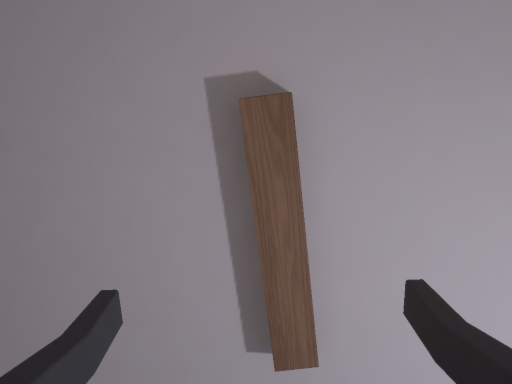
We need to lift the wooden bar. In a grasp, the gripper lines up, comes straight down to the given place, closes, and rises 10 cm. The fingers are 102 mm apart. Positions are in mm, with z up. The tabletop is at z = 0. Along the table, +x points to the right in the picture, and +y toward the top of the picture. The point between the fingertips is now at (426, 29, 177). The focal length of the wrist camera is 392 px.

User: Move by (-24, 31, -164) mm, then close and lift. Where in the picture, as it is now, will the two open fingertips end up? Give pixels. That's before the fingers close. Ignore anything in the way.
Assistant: (157, 149) and (295, 144)

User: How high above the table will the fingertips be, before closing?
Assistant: 13 mm

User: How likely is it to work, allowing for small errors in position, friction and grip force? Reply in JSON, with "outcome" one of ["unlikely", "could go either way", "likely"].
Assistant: {"outcome": "could go either way"}
